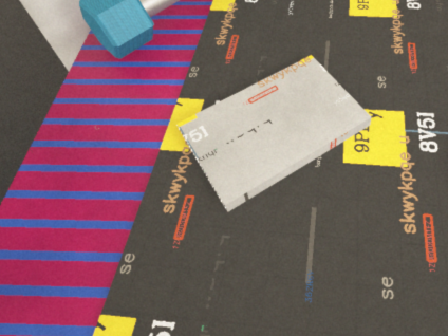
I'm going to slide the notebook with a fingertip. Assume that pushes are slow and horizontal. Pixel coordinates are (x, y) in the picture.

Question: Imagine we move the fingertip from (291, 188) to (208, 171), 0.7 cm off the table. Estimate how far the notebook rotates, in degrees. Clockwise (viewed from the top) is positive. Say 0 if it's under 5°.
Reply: 24
